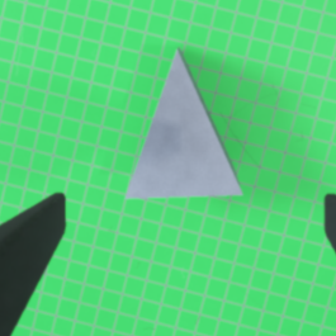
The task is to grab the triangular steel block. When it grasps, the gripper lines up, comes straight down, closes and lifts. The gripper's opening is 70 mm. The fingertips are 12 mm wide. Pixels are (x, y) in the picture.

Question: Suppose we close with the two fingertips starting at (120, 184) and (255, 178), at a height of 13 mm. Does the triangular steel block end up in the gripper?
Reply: Yes.
